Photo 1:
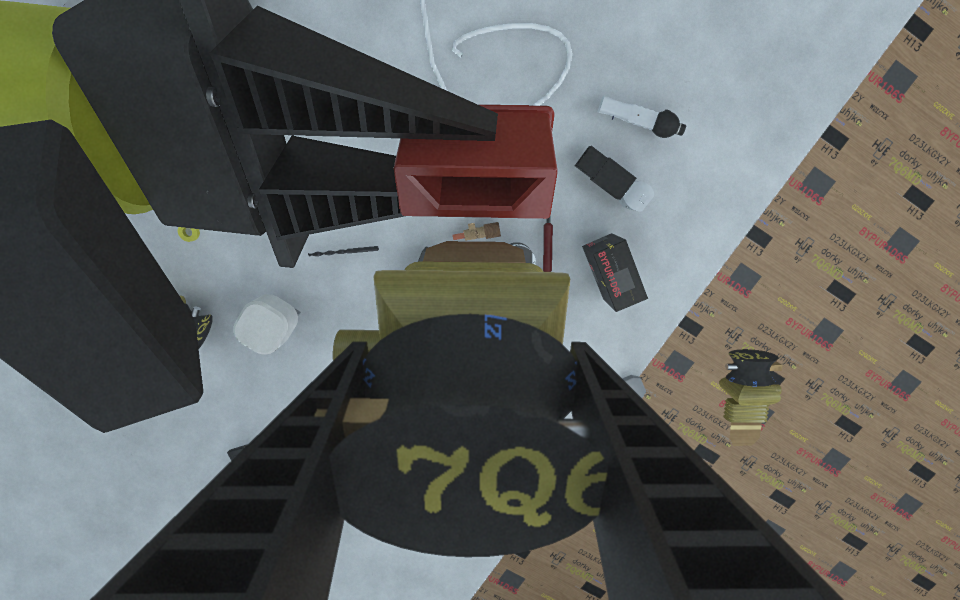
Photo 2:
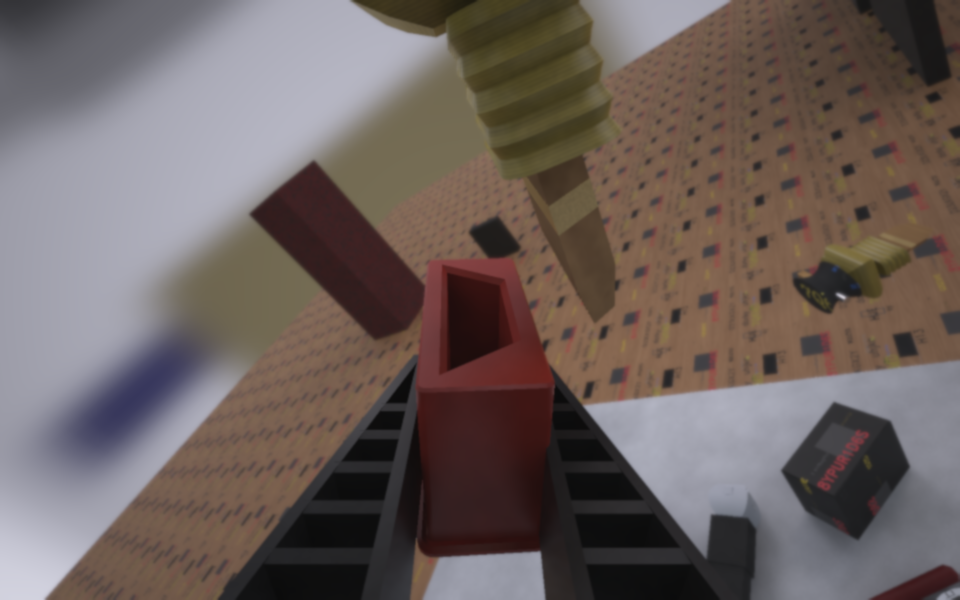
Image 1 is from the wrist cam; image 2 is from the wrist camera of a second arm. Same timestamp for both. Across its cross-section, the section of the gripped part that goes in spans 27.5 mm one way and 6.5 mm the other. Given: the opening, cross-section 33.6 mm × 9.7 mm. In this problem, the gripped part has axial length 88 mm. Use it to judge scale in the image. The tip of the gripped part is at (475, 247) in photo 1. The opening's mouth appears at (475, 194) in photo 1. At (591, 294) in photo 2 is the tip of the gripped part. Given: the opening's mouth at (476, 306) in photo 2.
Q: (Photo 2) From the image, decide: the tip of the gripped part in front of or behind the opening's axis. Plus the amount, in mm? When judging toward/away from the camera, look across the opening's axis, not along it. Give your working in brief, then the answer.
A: Photo 2: tip at (591, 294), opening at (476, 306)
Photo 1: tip at (475, 247), opening at (475, 194)
Let g be the gap along the axis, d the offset away from photo 2's camera, and s the offset to the right in photo 2
s ≈ 18.6 mm
In photo 2 it looks 2.0 mm out along the axis: 0.89 g + 0.46 d - 0.06 s = 2.0
In photo 1 it looks 0.5 mm across the axis (right is positive): 0.99 d - 0.16 s = 0.5
Solving: g = 1.7 mm, d = 3.5 mm
Final answer: behind, 3.5 mm
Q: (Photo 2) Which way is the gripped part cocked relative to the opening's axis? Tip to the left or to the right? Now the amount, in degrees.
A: right, 22 degrees
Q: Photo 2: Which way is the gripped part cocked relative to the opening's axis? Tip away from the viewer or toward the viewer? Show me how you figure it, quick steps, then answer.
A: If it were straight, the gripped part would be seen about 65° from end-on
It's seen about 60° from end-on
Its rear end leans 65 - 60 = 5° toward the viewer, so its tip points away from the viewer
Final answer: away
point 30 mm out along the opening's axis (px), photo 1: (472, 275)
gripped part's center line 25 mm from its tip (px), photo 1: (473, 285)
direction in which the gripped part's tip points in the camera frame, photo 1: [0.01, -0.47, 0.88]
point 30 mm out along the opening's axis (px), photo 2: (475, 111)
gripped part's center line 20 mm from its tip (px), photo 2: (553, 181)
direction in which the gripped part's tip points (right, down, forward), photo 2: [0.38, 0.83, 0.42]
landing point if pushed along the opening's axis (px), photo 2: (590, 303)
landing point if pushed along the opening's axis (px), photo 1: (475, 243)
